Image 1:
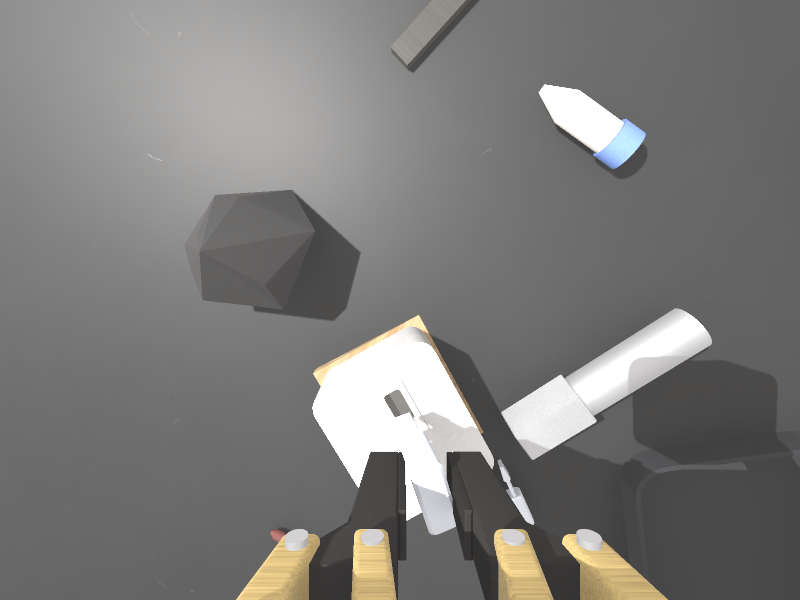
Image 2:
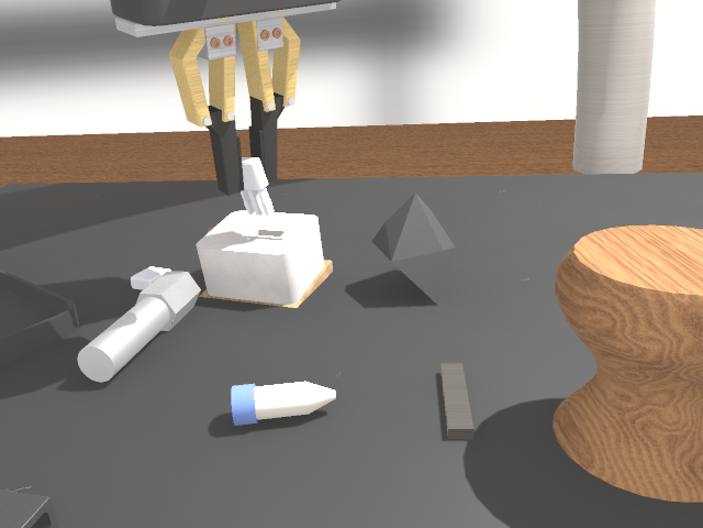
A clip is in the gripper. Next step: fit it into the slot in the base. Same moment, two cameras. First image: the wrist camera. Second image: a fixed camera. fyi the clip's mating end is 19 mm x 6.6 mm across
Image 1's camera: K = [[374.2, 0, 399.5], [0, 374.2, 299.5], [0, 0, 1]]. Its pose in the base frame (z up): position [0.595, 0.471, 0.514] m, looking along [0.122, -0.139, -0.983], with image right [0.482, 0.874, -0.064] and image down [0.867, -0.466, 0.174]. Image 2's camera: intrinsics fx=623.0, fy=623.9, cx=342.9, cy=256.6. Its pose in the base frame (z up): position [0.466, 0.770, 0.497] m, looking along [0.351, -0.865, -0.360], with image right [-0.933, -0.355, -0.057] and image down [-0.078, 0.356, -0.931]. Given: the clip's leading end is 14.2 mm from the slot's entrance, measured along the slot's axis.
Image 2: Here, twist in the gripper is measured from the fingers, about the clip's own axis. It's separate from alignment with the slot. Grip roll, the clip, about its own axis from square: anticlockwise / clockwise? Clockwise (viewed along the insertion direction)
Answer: anticlockwise
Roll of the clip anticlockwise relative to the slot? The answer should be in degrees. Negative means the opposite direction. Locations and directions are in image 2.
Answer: -12
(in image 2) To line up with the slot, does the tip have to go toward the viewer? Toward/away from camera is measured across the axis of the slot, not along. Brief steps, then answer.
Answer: Image 2: tip at x=261, y=213, slot at x=269, y=233
Image 1: tip at x=408, y=434, slot at x=402, y=412
Let g be the gap along the axis, d the offset away from image 2's camera, and s the offset to the right in image 2
s ≈ -2.5 mm
In image 2 it looks 13.6 mm out along the axis: 0.9 g + 0.43 d = 13.6
In image 1 it looks 0.9 mm across the axis (right is positive): -0.63 d - 0.78 s = 0.9
Solving: g = 14.3 mm, d = 1.7 mm
Final answer: yes
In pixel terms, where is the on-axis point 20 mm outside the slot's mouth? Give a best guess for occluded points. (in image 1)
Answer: x=405, y=434
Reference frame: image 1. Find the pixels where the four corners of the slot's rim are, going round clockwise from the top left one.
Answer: x=382, y=397, x=398, y=388, x=421, y=427, x=405, y=436
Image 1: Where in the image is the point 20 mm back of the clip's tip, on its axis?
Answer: x=421, y=465
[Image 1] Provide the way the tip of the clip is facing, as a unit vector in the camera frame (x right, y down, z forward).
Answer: [-0.20, -0.17, 0.97]
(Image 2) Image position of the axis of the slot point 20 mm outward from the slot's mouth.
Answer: x=264, y=205
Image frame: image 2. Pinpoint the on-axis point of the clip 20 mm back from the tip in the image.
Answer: x=251, y=185
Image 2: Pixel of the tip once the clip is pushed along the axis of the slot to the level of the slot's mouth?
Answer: x=265, y=232
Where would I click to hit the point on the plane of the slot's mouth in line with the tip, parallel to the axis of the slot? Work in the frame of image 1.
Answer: x=405, y=418
